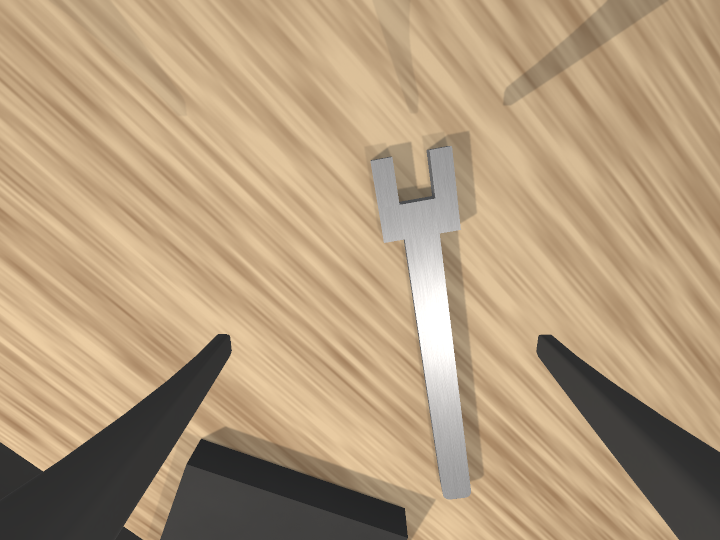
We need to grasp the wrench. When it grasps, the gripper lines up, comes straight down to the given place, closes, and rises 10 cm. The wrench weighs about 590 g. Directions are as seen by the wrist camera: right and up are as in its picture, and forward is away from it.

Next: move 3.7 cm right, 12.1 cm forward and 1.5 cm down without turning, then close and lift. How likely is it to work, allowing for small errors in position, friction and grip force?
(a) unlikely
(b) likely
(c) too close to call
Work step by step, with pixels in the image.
Open fingertips: [350, 331] and [510, 331]
Their height above the table: 1.5 cm
Way in: clear.
Between the pads: nothing. They close 0.3 cm short of it.
Answer: a

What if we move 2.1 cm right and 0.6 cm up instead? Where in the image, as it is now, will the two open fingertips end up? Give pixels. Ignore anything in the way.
[293, 324] and [600, 324]

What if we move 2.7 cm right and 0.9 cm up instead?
[312, 316] and [619, 316]
